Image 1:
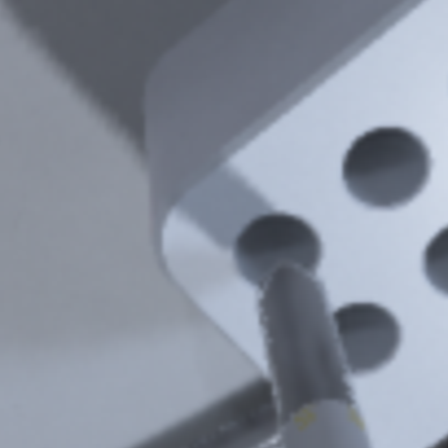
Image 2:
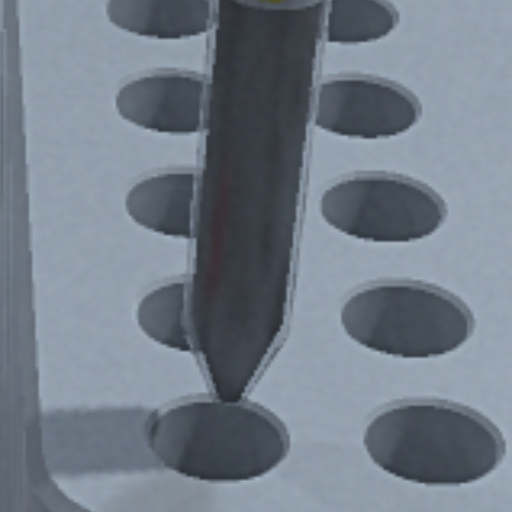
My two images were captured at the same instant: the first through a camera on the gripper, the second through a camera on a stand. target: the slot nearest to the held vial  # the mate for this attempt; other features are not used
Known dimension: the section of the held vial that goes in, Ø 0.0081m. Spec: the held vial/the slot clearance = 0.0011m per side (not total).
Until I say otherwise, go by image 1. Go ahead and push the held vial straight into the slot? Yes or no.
Yes. It's lined up and straight, so push it straight in.

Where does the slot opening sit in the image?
(276,253)

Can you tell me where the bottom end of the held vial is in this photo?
(283,266)

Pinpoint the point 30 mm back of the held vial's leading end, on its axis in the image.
(317,406)

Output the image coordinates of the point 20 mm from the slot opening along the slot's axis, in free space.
(297,338)

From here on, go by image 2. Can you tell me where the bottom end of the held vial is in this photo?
(227,405)

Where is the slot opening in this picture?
(216,436)

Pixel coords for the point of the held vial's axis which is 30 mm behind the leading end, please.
(265,46)

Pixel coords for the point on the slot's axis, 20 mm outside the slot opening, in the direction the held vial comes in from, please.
(241,209)

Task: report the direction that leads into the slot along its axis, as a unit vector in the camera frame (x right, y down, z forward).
[-0.05, 0.71, 0.71]

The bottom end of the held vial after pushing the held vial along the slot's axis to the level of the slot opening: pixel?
(224,434)

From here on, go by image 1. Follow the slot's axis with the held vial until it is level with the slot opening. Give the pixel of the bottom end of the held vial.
(281,255)
